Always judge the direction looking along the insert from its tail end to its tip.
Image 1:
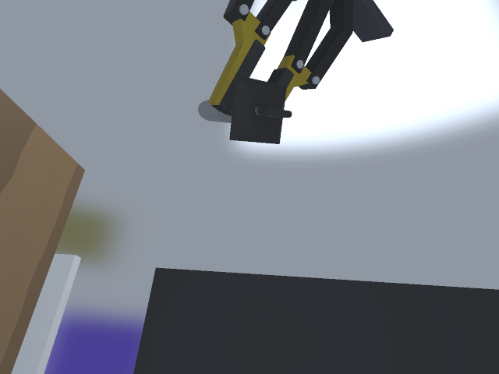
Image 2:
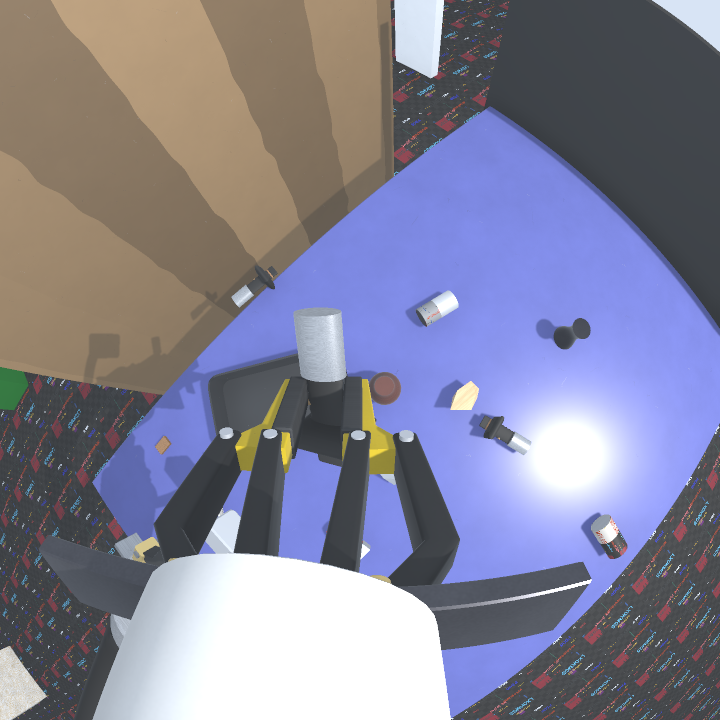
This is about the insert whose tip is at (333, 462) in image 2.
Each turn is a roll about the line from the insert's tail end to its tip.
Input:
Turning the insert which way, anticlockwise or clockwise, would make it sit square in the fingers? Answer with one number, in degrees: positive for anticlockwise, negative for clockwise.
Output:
26
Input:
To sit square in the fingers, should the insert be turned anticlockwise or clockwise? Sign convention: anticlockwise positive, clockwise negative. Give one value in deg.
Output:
26
